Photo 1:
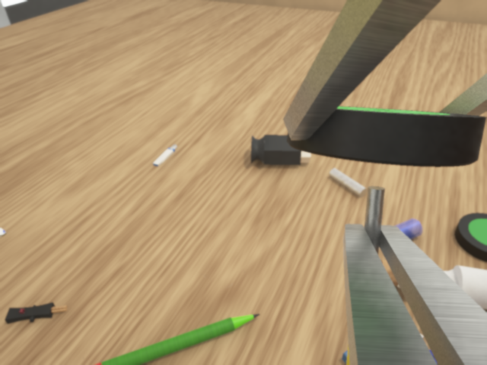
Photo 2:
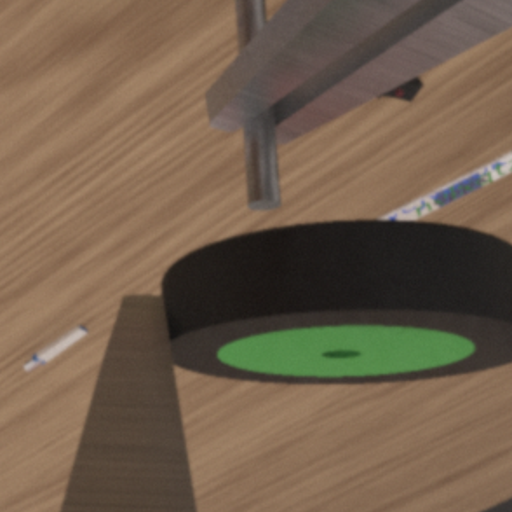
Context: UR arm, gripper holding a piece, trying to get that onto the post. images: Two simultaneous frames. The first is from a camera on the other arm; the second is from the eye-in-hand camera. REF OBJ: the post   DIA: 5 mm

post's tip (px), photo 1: (376, 187)
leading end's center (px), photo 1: (375, 150)
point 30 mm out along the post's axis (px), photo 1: (386, 85)
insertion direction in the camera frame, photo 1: [-0.02, 0.98, 0.21]
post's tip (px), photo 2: (264, 205)
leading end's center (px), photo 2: (334, 276)
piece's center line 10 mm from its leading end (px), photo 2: (340, 347)
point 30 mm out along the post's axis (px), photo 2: (278, 408)
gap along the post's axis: 12.4 mm
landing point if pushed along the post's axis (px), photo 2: (326, 193)
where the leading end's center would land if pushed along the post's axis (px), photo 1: (371, 194)

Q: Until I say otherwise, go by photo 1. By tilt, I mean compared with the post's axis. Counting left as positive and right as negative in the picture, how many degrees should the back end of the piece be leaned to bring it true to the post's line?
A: 2.2°

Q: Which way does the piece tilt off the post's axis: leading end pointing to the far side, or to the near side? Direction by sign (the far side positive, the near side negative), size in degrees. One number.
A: +0.5

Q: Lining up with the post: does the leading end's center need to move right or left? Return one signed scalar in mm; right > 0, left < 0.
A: +1.2

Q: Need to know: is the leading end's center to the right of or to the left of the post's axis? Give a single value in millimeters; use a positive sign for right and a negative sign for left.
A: -1.2

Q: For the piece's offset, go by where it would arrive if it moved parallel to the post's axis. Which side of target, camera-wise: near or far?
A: Near.

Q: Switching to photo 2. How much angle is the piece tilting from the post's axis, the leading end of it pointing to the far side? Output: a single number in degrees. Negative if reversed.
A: +2.1

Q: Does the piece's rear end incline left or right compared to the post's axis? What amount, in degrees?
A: left, 0.6°

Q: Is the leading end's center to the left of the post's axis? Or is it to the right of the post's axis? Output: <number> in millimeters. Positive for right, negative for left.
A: +9.0

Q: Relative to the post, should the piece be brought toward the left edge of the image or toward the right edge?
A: It should be brought toward the left edge.
